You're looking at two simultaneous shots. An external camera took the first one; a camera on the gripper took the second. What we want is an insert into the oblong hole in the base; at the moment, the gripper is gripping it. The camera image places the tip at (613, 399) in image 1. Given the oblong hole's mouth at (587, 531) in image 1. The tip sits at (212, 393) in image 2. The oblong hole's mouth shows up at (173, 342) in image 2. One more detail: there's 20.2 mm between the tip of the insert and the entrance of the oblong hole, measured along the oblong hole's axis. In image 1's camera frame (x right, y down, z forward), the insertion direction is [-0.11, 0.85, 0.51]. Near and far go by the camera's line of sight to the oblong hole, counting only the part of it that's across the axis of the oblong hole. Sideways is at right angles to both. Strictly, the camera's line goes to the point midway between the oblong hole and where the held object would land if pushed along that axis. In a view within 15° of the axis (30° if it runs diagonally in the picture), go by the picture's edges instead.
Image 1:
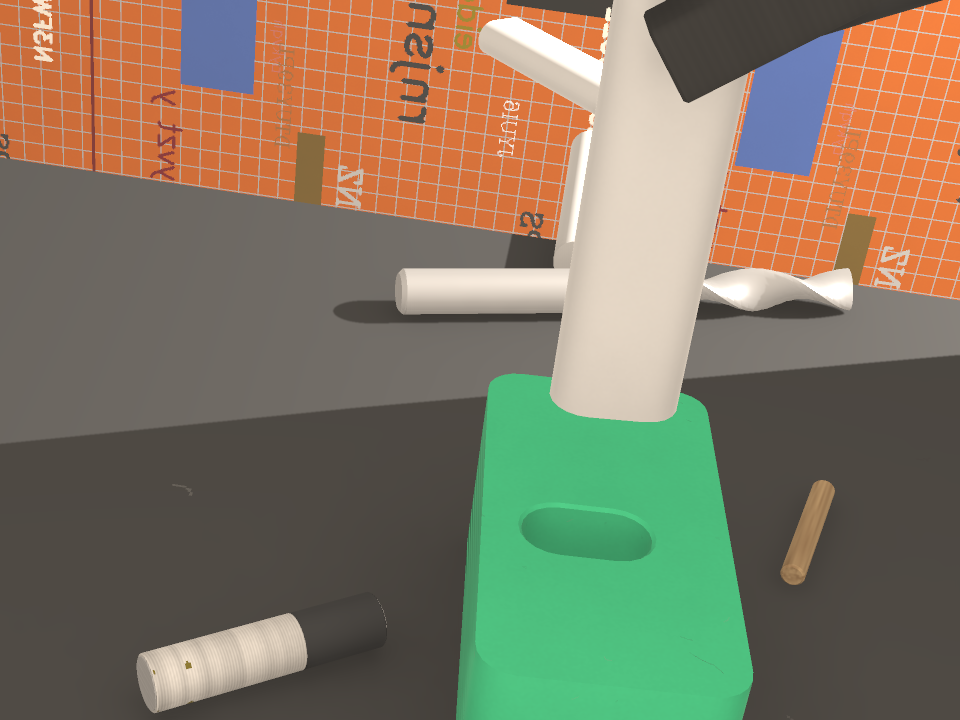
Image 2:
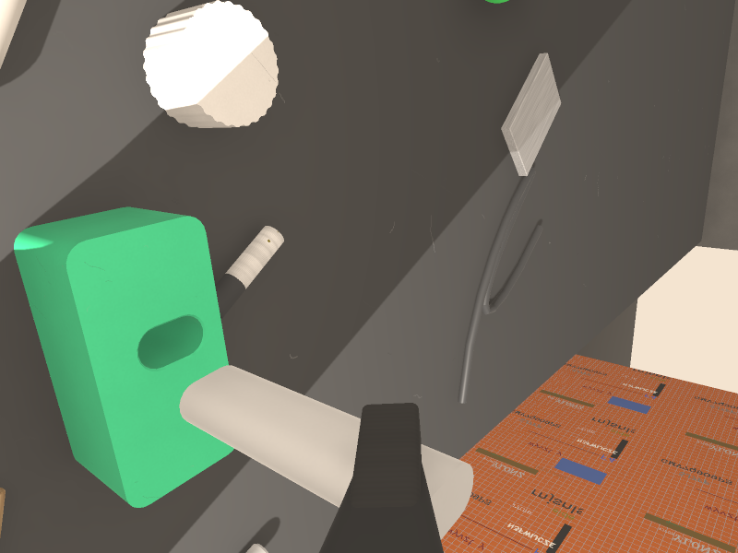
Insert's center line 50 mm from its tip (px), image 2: (337, 453)
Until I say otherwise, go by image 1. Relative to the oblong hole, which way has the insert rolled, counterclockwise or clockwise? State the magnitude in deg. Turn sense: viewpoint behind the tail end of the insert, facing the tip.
Counterclockwise, 3 deg
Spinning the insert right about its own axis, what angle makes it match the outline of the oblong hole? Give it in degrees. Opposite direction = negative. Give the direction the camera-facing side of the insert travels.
-3
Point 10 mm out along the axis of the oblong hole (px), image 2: (191, 350)
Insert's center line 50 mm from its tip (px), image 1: (664, 124)
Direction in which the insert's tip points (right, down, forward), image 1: [-0.11, 0.85, 0.51]
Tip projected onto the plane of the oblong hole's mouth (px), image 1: (595, 495)
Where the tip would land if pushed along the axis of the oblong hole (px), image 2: (174, 375)
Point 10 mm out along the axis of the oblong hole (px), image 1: (596, 483)
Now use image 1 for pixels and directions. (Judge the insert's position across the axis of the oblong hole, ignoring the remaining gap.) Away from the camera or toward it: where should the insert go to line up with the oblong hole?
Toward it
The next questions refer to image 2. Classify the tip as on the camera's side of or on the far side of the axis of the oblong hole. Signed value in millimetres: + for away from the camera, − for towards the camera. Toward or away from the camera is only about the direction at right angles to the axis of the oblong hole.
6.3
